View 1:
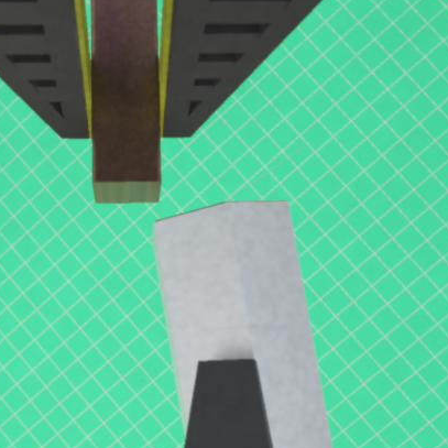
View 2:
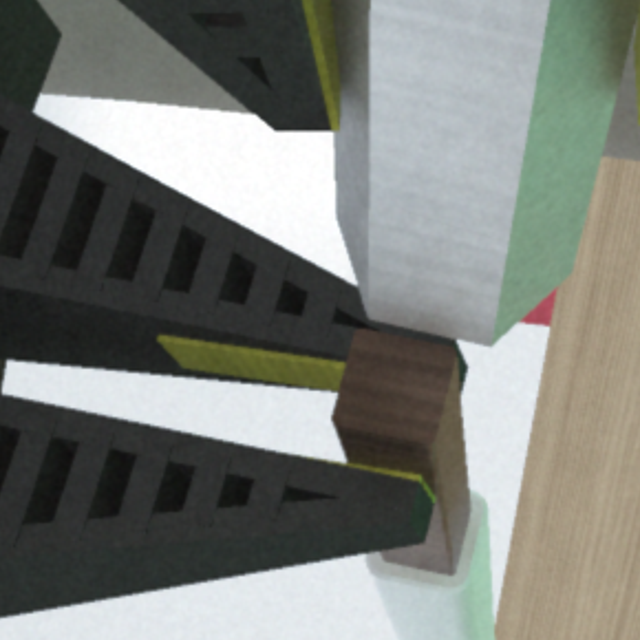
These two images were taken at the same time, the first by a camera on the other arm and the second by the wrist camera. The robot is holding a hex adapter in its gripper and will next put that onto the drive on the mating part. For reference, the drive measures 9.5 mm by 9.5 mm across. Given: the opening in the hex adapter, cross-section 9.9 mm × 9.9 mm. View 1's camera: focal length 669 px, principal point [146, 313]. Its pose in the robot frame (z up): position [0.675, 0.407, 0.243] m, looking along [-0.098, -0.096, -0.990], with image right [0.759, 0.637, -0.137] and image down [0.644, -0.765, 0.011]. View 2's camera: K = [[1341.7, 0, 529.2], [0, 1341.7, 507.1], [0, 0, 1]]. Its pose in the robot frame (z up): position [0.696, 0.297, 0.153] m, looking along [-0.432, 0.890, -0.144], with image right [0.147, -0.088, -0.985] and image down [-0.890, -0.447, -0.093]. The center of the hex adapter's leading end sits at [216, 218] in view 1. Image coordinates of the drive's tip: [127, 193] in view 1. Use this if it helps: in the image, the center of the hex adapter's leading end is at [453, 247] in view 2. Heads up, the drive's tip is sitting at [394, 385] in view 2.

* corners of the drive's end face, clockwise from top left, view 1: [91, 182], [162, 181], [159, 203], [95, 203]
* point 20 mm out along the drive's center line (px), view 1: [129, 332]
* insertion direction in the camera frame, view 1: [-0.02, -0.99, 0.14]
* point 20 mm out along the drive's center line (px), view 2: [372, 287]
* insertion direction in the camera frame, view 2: [-0.02, 0.28, 0.96]
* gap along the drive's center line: 3.1 mm
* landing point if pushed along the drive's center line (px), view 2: [454, 263]
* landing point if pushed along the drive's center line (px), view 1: [215, 197]
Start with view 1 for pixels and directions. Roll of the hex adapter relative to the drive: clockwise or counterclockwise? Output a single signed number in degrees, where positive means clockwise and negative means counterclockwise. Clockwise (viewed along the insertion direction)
0
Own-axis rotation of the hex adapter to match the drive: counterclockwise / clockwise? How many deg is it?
0°
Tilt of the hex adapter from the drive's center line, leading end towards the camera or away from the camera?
towards
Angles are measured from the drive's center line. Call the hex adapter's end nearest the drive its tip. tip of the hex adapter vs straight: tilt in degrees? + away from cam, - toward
-5°
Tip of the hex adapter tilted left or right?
Left
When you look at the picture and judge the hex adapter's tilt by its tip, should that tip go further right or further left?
The tip should go further right.
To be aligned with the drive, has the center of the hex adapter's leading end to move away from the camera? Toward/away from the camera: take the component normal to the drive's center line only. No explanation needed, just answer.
no
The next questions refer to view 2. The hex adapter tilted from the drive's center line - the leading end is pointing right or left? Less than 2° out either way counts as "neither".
left
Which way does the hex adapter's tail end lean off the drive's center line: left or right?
right
